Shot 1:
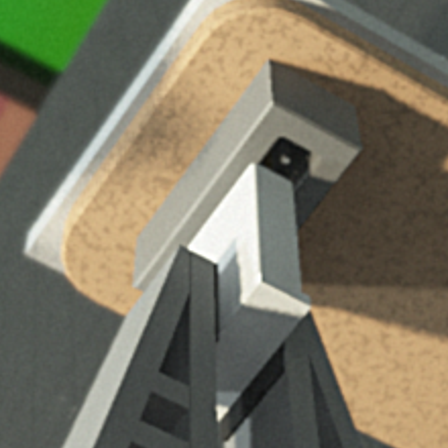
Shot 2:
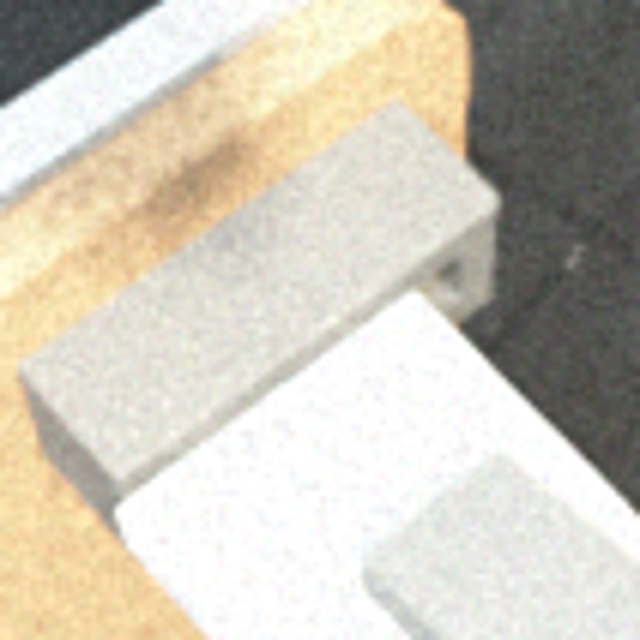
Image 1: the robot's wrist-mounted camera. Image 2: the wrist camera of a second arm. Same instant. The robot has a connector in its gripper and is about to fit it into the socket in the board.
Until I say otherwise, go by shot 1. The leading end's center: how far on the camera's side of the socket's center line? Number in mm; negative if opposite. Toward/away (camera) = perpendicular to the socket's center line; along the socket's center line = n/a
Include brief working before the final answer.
Shot 1: leading end at x=218, y=243, socket at x=245, y=221
Shot 2: leading end at x=270, y=416, socket at x=318, y=383
Let g be the gap along the axis, d the offset away from shot 1's camera, and s the offset to the right in shot 1
s ≈ -3.8 mm
In shot 1 it looks 3.0 mm out along the axis: 0.57 g + 0.82 d + 0.01 s = 3.0
In shot 2 it looks -0.6 mm out along the axis: 0.92 g + 0.11 d + 0.37 s = -0.6
Solving: g = 0.5 mm, d = 3.4 mm
=> -3.4

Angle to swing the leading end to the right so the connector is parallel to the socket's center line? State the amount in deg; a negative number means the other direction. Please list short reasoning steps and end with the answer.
Leading end at x=218, y=243
20 mm back along its center line: x=218, y=337
If it were straight, that would be at x=218, y=337
The difference has a component of 0.0 px to the left
At about 7.85 px/mm, that's 0.0 / 7.85 = 0.0 mm
Its rear end leans asin(0.0 / 20) = 0° that way
=> 0

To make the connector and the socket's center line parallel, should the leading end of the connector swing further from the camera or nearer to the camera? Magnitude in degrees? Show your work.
If it were straight, the connector would be seen about 36° from end-on
It's seen about 36° from end-on
Its rear end leans 36 - 36 = 0°
=> 0°
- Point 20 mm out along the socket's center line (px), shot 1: x=248, y=312
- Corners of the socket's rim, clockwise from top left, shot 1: x=279, y=134, x=324, y=158, x=212, y=303, x=168, y=281
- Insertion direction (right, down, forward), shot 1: [-0.03, -0.43, 0.90]
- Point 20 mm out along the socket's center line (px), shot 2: x=492, y=565
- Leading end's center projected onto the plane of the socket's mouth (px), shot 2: x=266, y=412
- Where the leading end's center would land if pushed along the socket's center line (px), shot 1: x=218, y=241

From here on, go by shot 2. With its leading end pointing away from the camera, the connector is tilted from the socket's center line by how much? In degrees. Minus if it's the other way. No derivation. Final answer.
0
